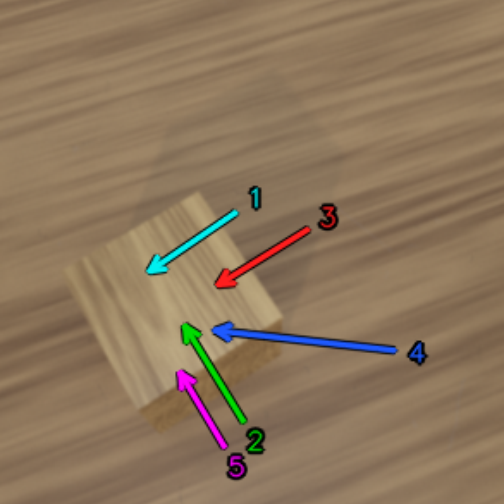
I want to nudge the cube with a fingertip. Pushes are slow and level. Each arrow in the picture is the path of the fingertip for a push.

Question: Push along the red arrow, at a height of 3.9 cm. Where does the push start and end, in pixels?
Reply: From (307, 229) to (218, 284)

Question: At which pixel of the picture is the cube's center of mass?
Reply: (178, 316)

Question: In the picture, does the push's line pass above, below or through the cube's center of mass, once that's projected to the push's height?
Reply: Through it

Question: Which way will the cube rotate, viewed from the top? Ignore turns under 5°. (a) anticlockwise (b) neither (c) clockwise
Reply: b
